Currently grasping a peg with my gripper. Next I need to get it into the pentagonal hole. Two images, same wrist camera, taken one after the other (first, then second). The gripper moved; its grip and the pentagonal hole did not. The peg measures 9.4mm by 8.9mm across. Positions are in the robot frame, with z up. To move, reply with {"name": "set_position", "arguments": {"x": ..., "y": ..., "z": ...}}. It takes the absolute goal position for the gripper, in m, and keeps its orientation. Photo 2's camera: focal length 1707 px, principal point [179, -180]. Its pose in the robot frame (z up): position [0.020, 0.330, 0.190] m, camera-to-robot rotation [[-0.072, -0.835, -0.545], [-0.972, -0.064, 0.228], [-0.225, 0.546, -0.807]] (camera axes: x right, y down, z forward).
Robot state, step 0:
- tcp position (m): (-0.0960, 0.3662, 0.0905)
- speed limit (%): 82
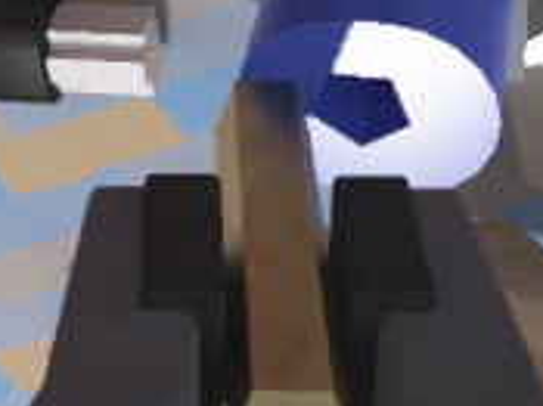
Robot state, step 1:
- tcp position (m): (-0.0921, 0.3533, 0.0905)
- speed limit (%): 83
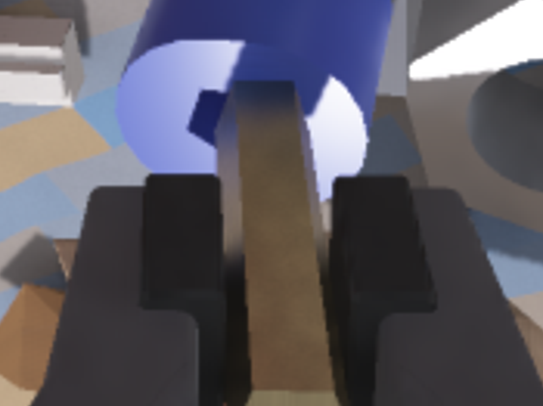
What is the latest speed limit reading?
83%
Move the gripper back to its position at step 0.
{"name": "set_position", "arguments": {"x": -0.0960, "y": 0.3662, "z": 0.0905}}
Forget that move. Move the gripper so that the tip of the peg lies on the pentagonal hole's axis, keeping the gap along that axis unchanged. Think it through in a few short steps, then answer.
Now at (-0.0921, 0.3533, 0.0905)
Move by (-0.0030, 0.0035, 0.0000)
x: -0.0921 - 0.0030 = -0.0951
y: 0.3533 + 0.0035 = 0.3568
z: 0.0905 + 0.0000 = 0.0905
Answer: {"name": "set_position", "arguments": {"x": -0.0951, "y": 0.3568, "z": 0.0905}}
